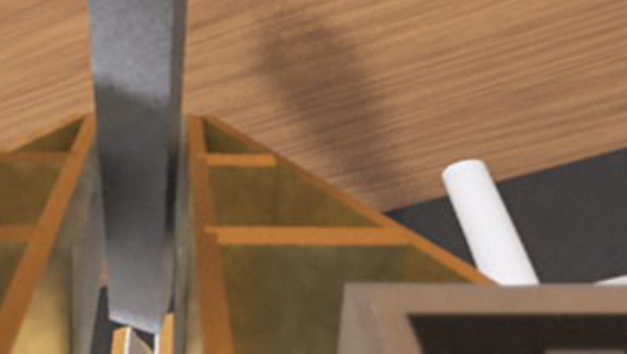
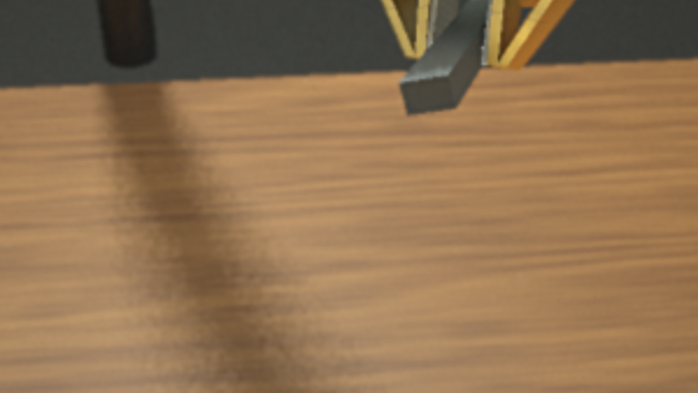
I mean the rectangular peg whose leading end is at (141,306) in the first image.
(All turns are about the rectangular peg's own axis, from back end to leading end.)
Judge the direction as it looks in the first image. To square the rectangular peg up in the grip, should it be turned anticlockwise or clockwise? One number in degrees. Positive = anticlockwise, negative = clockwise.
15.7
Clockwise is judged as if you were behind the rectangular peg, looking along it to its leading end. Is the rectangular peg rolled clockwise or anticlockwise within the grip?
Clockwise
